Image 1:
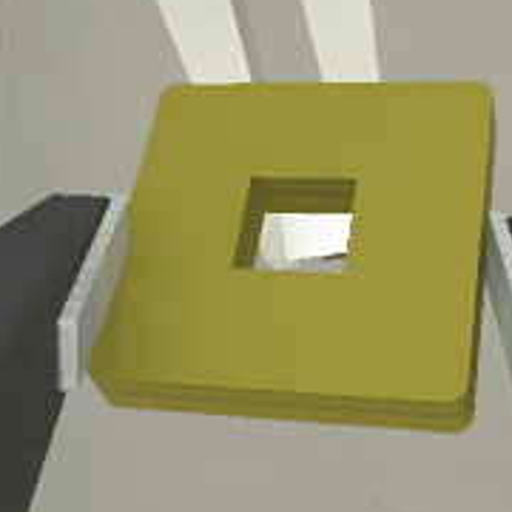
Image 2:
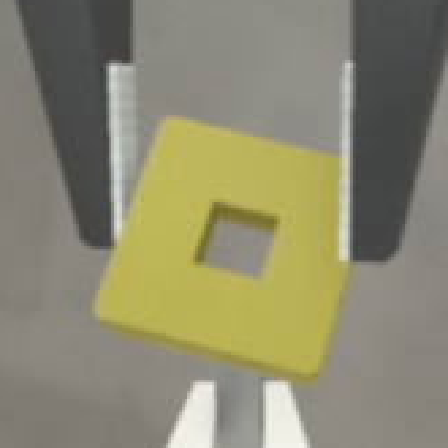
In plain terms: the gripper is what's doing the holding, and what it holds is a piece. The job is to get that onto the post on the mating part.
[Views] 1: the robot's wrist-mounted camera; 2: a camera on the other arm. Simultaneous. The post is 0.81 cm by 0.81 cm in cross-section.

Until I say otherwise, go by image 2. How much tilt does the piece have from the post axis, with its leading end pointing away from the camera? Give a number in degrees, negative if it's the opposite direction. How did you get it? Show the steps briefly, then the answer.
If it were straight, the piece would be seen about 58° from end-on
It's seen about 25° from end-on
Its back end leans 58 - 25 = 33° towards the camera, so its leading end points away from the camera
Answer: 33

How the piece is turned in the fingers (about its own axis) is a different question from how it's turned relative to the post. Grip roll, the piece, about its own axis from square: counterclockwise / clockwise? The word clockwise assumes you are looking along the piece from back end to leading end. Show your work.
Across its leading end, its midline runs from (135, 230) to (346, 285)
Square in the fingers, that would run from (131, 241) to (349, 273)
So it's rolled about 7° clockwise
Answer: clockwise

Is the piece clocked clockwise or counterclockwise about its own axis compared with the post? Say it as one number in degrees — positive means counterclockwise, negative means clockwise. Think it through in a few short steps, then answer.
Across its leading end, its midline runs from (135, 230) to (346, 285)
Matched to the post, that would run from (130, 250) to (350, 263)
So it's rolled about 12° clockwise
Answer: -12

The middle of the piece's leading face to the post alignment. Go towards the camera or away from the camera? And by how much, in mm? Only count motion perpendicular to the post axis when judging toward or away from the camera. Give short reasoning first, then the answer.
Leading end at (239, 257), post at (238, 340)
Gap along the axis ≈ 14.1 mm
Pushed straight on, it lands at (242, 326)
Its miss has a component of 14.1 px away from the camera
Scale that way ≈ 3.42 px/mm
Offset = 14.1 / 3.42 = 4.1 mm
Answer: 4.1 mm towards

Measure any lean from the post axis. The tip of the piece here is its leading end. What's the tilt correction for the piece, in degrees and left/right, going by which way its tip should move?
3° left

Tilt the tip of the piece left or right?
Left
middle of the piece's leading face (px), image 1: (307, 258)
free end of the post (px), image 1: (316, 220)
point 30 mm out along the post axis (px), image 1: (286, 215)
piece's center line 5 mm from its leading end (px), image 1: (298, 232)
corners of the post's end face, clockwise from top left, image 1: (277, 191), (345, 181), (355, 250), (287, 260)
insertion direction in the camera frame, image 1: [0.16, 0.08, 0.98]
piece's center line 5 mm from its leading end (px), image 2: (237, 244)
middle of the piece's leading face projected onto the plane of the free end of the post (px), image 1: (319, 256)

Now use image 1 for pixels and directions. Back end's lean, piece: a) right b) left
b

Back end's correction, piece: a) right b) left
a
